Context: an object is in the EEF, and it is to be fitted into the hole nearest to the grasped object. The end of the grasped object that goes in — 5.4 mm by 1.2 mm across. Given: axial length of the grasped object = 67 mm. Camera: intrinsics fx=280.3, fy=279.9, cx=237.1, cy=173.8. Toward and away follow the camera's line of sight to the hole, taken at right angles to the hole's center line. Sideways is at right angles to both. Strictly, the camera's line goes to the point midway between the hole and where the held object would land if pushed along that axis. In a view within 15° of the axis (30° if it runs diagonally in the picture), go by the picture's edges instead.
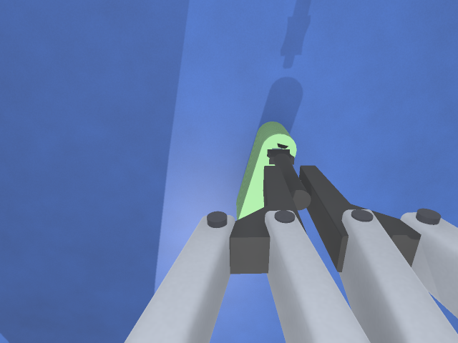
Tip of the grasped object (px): [276, 149]
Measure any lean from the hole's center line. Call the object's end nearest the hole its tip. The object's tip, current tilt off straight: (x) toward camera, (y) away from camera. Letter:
y
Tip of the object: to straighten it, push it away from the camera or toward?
Toward
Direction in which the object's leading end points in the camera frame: [0.04, -0.31, 0.95]
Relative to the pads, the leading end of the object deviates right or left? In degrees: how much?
Right, 3°
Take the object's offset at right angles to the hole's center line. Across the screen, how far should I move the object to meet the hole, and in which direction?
3 mm to the right
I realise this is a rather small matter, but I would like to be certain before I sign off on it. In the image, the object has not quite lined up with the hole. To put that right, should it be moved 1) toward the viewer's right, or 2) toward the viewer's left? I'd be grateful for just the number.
1
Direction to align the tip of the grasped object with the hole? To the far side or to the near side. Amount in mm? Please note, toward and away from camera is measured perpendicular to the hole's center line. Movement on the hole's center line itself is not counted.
Far side, 4 mm
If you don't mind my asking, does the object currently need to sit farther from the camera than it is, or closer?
farther
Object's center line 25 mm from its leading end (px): [282, 162]
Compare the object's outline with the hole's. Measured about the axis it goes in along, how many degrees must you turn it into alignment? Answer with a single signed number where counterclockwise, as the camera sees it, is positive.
-16 degrees
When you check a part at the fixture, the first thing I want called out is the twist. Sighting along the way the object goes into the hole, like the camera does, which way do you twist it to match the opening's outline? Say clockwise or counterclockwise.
clockwise
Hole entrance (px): [282, 146]
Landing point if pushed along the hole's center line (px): [273, 143]
